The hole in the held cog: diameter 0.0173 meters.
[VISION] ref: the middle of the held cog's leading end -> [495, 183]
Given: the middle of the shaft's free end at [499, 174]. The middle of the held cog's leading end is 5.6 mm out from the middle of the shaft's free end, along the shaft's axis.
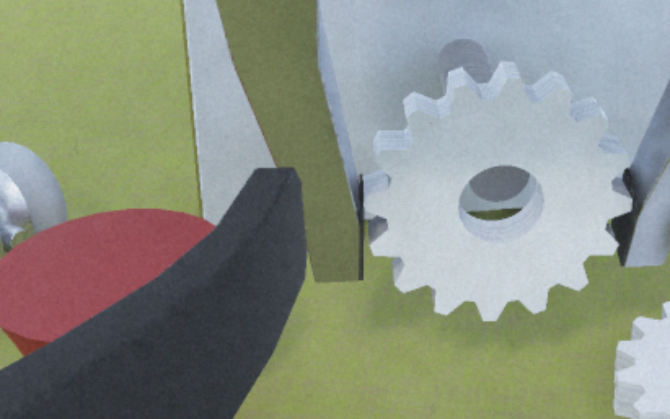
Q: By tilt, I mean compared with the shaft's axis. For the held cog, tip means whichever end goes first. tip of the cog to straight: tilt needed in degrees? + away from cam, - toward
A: -3°
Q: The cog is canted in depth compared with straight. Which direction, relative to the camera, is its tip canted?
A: Away from the camera
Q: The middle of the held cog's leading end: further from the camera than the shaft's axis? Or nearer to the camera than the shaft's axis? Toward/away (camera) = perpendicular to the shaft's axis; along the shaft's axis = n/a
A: nearer
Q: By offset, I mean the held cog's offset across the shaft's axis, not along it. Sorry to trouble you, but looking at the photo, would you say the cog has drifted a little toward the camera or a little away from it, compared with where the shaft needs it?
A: toward
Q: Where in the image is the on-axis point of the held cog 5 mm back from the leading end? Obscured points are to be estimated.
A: [498, 195]
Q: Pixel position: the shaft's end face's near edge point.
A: [491, 148]
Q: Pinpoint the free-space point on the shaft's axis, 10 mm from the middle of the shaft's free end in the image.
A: [507, 198]
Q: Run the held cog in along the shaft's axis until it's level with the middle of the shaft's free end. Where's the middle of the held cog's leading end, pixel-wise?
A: [491, 170]
